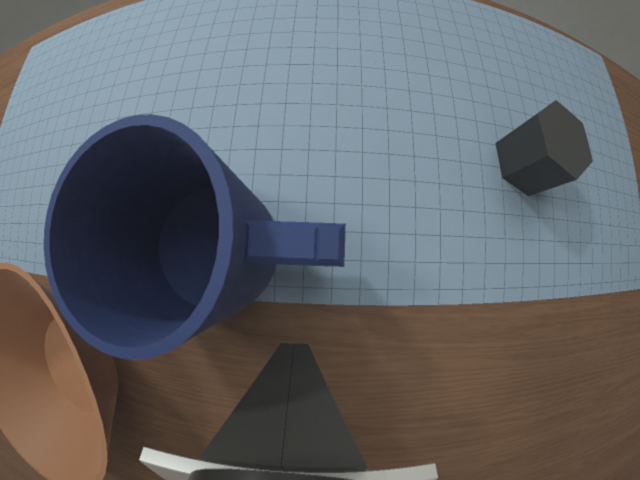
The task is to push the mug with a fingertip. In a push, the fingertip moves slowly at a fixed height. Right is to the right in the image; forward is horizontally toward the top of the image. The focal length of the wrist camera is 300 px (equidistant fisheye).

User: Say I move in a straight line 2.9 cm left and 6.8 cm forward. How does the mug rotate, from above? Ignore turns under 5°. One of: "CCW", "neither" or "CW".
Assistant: CCW

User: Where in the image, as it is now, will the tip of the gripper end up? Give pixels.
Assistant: (230, 196)
